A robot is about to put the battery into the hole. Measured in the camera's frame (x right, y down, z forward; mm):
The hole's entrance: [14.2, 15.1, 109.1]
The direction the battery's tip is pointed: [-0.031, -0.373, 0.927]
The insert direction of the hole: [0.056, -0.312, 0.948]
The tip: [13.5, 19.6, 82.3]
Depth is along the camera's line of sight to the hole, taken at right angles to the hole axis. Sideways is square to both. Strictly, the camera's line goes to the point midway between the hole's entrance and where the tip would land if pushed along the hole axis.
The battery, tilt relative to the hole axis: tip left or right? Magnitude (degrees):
Left, 4°

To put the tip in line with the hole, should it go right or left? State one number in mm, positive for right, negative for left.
-1

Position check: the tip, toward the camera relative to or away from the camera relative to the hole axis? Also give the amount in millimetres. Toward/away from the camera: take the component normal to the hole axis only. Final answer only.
Toward, 4 mm

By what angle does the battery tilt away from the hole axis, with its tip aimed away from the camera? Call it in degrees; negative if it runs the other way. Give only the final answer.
-5
